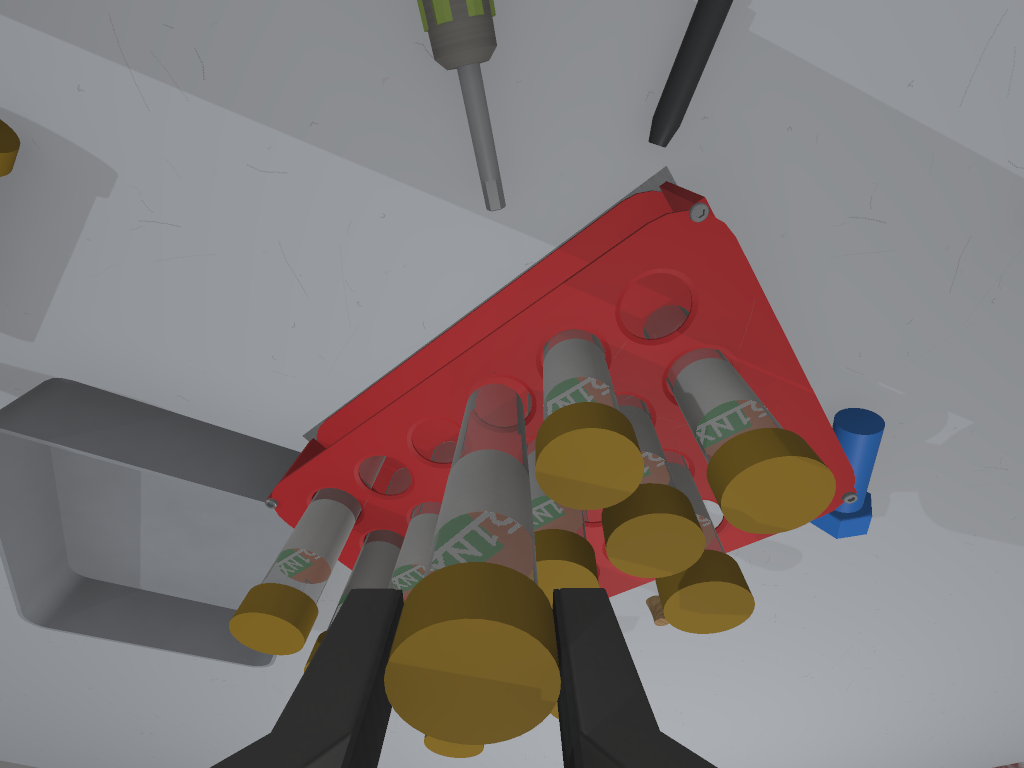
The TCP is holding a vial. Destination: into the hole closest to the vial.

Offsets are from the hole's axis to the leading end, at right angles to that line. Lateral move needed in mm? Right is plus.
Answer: 2 mm

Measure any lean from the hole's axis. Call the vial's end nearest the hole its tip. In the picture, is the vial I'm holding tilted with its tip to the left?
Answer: Yes

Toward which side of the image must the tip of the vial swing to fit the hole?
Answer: Right

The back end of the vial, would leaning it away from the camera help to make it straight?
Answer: Yes

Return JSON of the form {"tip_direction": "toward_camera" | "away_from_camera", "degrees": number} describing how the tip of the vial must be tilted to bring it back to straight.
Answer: {"tip_direction": "toward_camera", "degrees": 11.6}

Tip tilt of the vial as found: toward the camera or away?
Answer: As found, the tip is tilted 11.6° away from the camera.
